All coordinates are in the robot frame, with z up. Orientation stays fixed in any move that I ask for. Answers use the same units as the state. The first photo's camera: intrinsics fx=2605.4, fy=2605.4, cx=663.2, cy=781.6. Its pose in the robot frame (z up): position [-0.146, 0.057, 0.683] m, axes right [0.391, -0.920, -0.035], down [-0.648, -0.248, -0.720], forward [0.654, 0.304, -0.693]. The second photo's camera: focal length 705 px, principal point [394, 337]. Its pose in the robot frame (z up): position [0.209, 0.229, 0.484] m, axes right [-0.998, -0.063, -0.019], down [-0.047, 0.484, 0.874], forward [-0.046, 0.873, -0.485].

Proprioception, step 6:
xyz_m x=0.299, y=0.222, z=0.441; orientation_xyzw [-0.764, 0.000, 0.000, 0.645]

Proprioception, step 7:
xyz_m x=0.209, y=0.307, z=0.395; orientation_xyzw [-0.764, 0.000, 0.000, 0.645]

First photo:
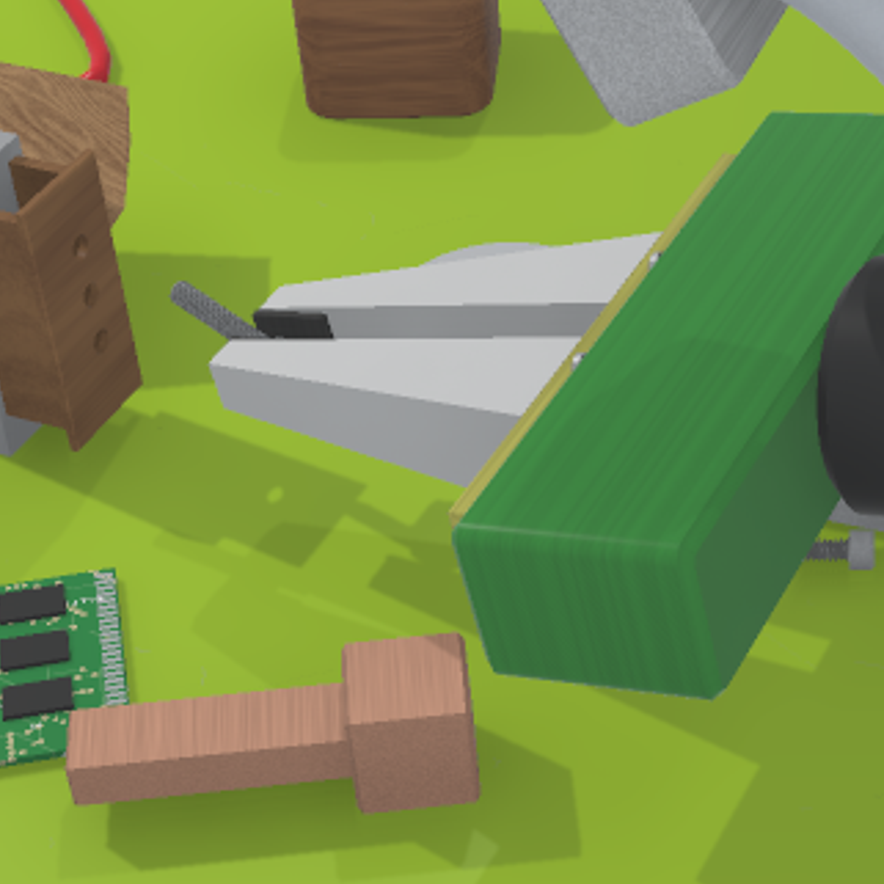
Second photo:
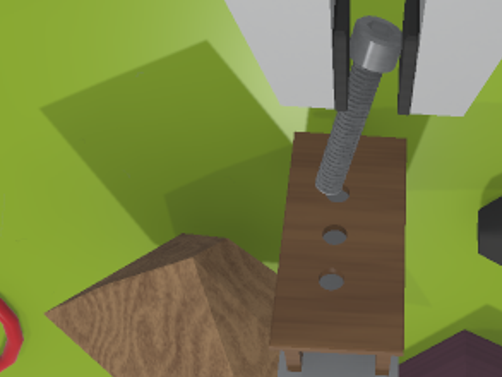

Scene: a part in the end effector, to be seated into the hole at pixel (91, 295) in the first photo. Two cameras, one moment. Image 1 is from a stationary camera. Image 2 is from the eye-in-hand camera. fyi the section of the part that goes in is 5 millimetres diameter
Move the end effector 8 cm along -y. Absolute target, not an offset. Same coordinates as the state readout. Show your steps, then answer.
Now at x=0.209, y=0.307, z=0.395
Move by x=0.000, y=-0.080, z=0.000
x: 0.209 + 0.000 = 0.209
y: 0.307 - 0.080 = 0.227
z: 0.395 + 0.000 = 0.395
Final answer: x=0.209, y=0.227, z=0.395
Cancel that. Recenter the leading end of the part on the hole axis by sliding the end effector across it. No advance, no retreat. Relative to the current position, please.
x=-0.001, y=0.000, z=-0.005
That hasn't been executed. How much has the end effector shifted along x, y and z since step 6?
x=-0.090, y=0.085, z=-0.046
